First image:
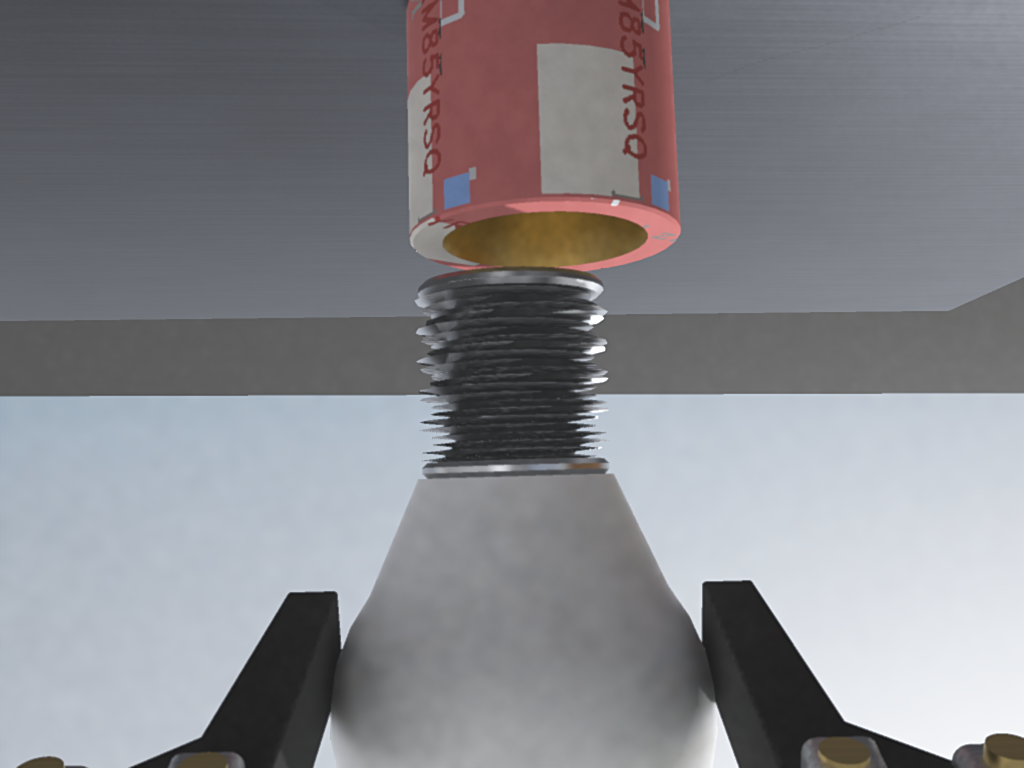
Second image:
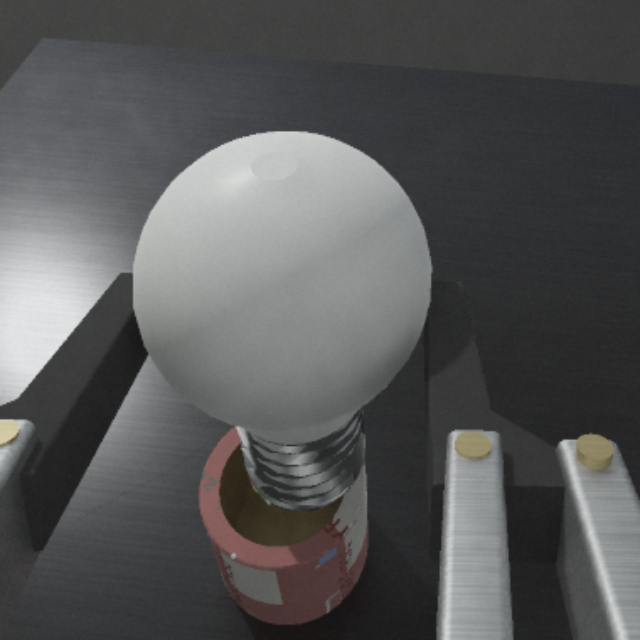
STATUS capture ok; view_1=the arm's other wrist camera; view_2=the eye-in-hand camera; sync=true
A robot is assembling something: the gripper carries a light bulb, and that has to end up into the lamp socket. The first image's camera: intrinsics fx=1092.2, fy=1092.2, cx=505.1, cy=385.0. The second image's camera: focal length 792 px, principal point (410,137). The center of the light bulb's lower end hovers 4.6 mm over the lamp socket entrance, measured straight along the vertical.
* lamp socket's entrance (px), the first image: (544,242)
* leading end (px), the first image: (510,283)
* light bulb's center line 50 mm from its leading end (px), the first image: (521,659)
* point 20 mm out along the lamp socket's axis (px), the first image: (549,391)
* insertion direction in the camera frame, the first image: [-0.03, -0.99, 0.14]
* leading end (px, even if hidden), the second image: (305,456)
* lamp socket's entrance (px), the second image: (283,480)
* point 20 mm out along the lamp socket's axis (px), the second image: (275,433)
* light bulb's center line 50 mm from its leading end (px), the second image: (289,301)
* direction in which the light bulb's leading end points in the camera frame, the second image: [-0.02, 0.79, 0.61]
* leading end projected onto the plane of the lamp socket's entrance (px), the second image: (307,466)
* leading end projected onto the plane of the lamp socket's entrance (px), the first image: (509,249)
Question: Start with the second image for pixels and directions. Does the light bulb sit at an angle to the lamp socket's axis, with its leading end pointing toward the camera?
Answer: yes
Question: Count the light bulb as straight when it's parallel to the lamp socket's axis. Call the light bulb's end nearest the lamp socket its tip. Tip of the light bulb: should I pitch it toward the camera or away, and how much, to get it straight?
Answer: Away, 3°
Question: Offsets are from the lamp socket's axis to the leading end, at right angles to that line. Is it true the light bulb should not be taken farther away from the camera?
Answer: Yes
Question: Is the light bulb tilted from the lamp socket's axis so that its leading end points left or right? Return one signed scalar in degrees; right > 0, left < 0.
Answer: -1
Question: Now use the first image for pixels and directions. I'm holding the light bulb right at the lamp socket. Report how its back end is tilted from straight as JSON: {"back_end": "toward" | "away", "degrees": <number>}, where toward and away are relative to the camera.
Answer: {"back_end": "away", "degrees": 3}
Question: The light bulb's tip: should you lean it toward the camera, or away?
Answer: away
